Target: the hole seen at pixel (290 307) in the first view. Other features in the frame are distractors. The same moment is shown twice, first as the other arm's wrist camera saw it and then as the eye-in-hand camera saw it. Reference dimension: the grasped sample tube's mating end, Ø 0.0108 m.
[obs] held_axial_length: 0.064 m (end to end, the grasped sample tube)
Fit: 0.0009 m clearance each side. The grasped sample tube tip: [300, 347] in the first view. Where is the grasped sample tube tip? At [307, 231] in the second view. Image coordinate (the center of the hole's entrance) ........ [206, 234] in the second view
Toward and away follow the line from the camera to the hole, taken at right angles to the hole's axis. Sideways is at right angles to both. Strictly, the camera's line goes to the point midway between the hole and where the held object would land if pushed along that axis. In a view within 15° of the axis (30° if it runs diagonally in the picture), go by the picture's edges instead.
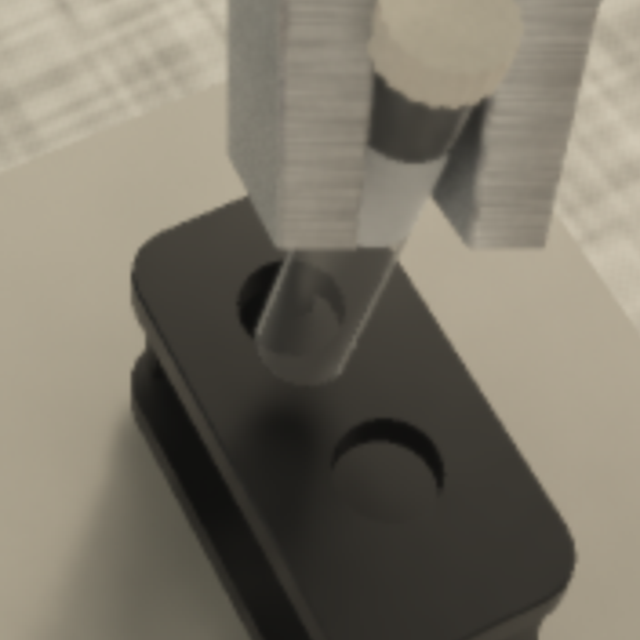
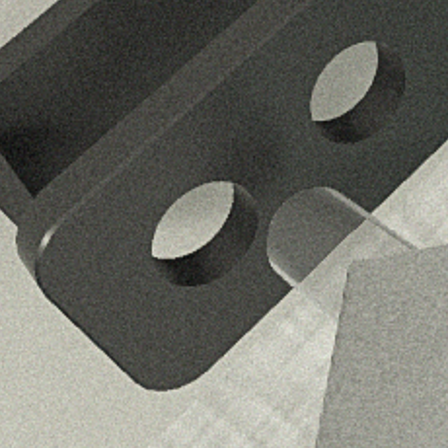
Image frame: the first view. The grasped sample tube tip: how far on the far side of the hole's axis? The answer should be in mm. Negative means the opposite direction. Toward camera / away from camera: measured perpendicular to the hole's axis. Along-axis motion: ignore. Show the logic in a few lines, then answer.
The first view: tip at [300, 347], hole at [290, 307]
The second view: tip at [307, 231], hole at [206, 234]
Let g be the gap along the axis, d the offset away from the first view's camera, and s the offset to the right in the first view
s ≈ 1.7 mm
In the first view it looks -4.3 mm out along the axis: 0.48 g + 0.88 d - 0.01 s = -4.3
In the second view it looks 7.3 mm out along the axis: 0.65 g - 0.44 d - 0.62 s = 7.3
Solving: g = 7.0 mm, d = -8.7 mm
Answer: -8.7
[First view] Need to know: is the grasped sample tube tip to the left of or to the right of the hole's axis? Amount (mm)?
right, 1.7 mm
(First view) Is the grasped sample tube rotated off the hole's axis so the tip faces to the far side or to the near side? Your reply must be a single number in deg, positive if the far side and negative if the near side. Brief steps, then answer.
Tip at [300, 347]
50 mm back along its center line: [412, 100]
If it were straight, that would be at [333, 102]
The difference has a component of 15.3 px to the far side
At about 8.71 px/mm, that's 15.3 / 8.71 = 1.8 mm
Its tail end leans asin(1.8 / 50) = 2° that way, so its tip points to the near side
Answer: -2
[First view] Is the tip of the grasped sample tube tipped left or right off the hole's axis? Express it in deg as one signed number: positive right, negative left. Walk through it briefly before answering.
Tip at [300, 347]
50 mm back along its center line: [412, 100]
If it were straight, that would be at [333, 102]
The difference has a component of 78.4 px right
At about 10.59 px/mm, that's 78.4 / 10.59 = 7.4 mm
Its tail end leans asin(7.4 / 50) = 9° that way, so its tip points left
Answer: -9
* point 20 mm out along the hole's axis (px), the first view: [301, 220]
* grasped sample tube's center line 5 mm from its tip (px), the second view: [328, 248]
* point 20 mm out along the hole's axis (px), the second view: [294, 332]
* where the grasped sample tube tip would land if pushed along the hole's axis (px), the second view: [277, 201]
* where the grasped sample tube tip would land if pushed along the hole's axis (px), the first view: [296, 375]
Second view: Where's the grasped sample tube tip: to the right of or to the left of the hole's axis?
right
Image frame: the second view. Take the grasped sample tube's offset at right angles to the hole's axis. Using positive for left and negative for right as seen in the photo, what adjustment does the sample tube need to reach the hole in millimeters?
+7.9 mm
